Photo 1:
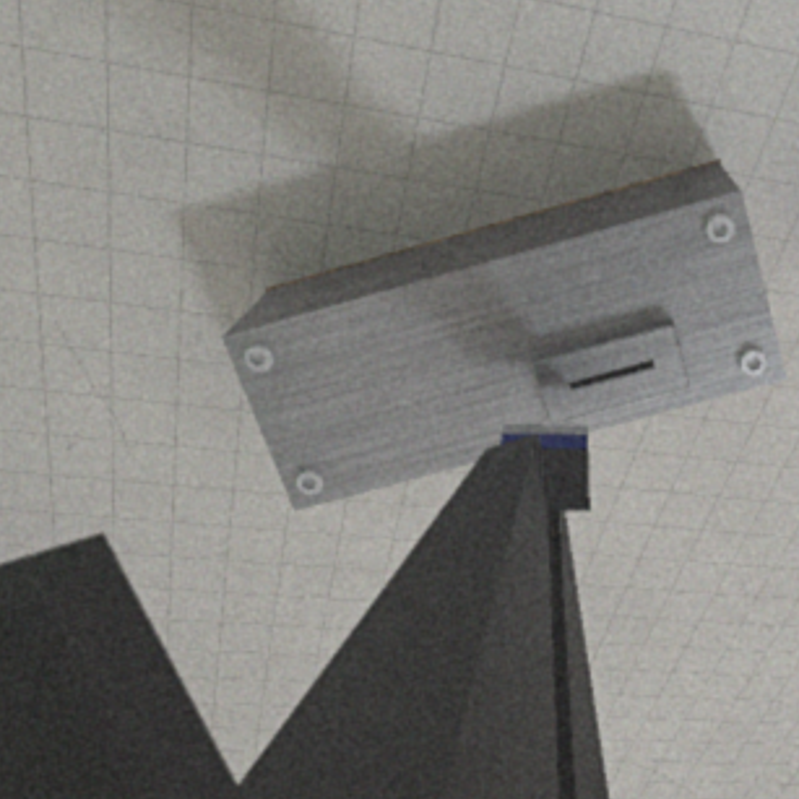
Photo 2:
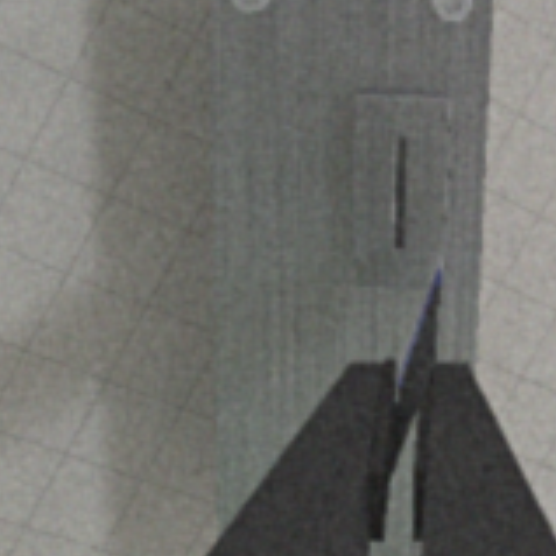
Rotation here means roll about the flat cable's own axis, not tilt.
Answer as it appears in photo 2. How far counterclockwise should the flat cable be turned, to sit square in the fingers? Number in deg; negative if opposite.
+19

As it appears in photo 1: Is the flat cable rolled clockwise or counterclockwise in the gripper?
Clockwise

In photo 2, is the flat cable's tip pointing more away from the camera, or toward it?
Away

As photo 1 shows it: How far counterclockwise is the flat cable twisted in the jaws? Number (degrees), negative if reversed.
-19

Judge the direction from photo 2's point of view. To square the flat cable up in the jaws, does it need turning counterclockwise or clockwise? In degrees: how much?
Counterclockwise, 19°
